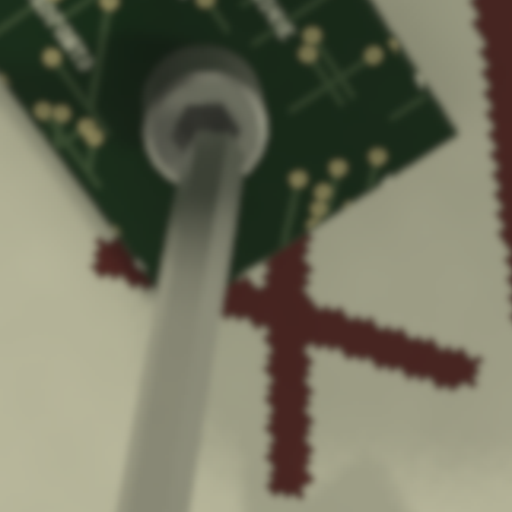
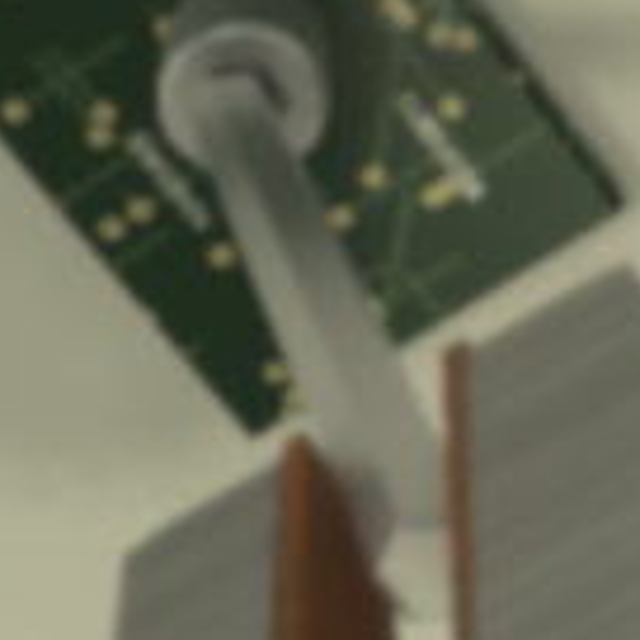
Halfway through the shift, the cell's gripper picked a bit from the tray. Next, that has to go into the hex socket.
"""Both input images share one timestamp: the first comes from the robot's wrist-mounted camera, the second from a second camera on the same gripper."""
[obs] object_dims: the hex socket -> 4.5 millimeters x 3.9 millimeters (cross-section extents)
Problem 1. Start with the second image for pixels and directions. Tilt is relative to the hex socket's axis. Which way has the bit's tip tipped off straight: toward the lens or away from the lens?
Away from the lens, by 12.7°.
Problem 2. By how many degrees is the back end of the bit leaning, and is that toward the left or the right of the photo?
7.1°, toward the right.
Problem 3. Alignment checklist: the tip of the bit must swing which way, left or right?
right
